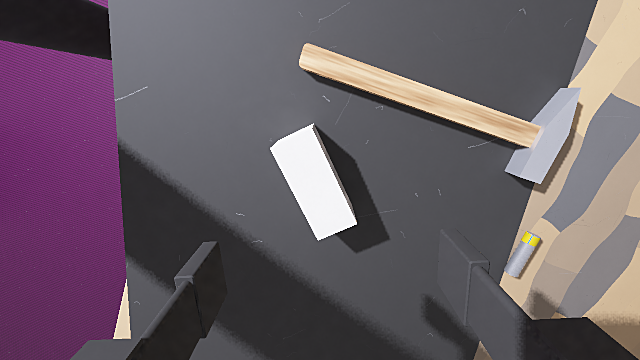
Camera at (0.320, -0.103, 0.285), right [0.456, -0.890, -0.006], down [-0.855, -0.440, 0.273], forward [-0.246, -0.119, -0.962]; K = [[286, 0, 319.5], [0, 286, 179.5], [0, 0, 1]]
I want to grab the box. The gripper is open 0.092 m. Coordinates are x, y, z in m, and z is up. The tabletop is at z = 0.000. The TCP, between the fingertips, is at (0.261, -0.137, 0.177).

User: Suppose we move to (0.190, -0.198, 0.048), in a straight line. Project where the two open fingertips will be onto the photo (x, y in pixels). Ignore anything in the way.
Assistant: (300, 275) and (397, 270)

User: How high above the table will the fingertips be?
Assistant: 0.048 m

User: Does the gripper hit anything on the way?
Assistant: No.

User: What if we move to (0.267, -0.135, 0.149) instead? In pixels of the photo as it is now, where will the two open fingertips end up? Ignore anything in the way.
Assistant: (242, 227) and (421, 217)

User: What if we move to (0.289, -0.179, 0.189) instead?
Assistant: (341, 274) and (585, 262)

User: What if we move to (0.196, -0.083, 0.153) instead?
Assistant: (101, 296) and (269, 287)

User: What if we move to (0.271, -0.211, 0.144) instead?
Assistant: (372, 273) and (537, 265)

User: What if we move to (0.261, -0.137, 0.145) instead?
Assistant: (242, 235) and (414, 226)

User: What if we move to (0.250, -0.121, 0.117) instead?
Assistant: (225, 218) and (370, 210)
